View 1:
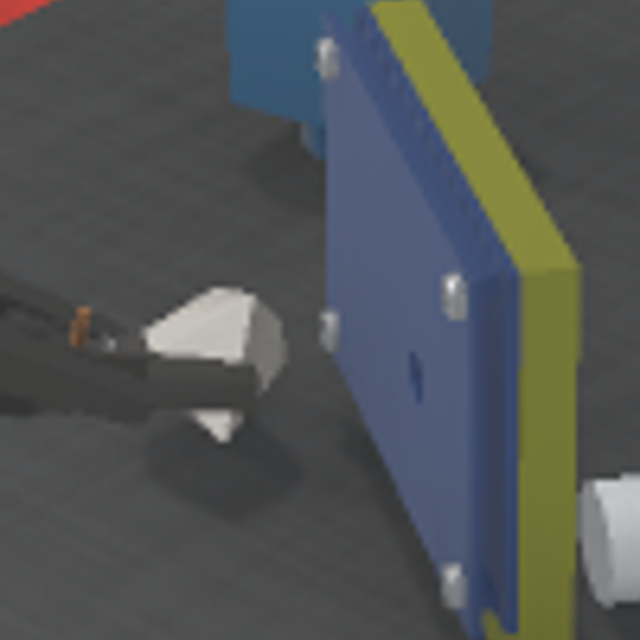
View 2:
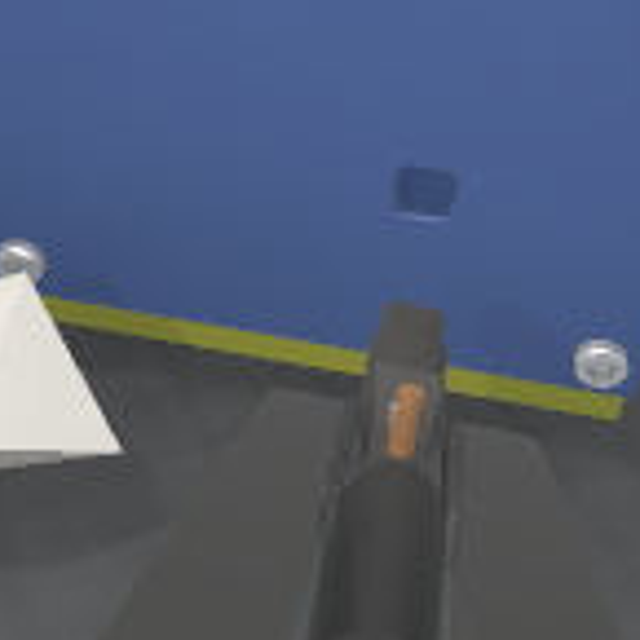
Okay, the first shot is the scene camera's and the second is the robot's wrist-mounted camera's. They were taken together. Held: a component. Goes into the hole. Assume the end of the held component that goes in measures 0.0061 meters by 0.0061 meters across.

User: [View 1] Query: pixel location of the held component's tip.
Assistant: (253, 389)

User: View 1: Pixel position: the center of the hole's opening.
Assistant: (415, 377)

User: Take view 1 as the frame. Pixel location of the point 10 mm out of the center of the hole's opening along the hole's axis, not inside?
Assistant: (349, 386)

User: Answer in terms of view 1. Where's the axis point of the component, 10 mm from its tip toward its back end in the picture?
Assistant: (187, 383)

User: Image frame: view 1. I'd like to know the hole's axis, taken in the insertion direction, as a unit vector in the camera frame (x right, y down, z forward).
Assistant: [0.98, -0.11, 0.15]

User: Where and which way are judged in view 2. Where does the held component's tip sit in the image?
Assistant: (411, 330)

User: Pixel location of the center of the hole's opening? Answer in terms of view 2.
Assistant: (425, 193)

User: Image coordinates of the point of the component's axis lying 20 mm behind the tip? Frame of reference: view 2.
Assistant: (396, 449)

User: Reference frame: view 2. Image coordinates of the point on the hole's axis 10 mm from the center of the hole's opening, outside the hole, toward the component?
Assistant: (418, 250)

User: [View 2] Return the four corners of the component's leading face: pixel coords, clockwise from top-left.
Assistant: (385, 297), (447, 310), (436, 363), (375, 351)

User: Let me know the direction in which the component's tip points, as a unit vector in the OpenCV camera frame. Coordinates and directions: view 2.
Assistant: [0.18, -0.31, 0.93]

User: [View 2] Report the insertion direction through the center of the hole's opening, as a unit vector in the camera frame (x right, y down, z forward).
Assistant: [0.18, -0.52, 0.83]

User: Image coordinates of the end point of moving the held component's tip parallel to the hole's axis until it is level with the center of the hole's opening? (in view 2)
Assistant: (427, 182)

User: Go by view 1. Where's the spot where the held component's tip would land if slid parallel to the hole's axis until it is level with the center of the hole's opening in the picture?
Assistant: (415, 367)

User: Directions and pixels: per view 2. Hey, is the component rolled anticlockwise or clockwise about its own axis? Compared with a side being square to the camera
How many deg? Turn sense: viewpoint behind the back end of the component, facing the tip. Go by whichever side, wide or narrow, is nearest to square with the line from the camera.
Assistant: Clockwise, 3 deg

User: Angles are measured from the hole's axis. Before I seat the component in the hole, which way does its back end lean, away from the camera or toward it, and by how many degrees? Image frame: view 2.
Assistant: Toward the camera, by 14 degrees.

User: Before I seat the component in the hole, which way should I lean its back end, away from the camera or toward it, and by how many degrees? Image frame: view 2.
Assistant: Away from the camera, by 14 degrees.

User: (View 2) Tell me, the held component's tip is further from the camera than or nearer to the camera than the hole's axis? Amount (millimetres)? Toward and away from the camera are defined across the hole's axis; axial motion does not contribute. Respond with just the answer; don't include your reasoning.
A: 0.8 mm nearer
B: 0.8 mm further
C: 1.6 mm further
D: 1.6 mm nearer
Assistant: D

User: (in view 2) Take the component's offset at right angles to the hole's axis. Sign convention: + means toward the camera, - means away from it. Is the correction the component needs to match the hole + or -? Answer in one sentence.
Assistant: The correction is -.

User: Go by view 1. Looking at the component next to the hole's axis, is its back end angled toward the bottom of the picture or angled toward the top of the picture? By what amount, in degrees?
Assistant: Up, 12 deg

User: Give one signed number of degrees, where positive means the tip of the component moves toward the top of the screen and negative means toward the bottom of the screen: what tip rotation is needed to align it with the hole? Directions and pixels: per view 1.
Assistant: 12
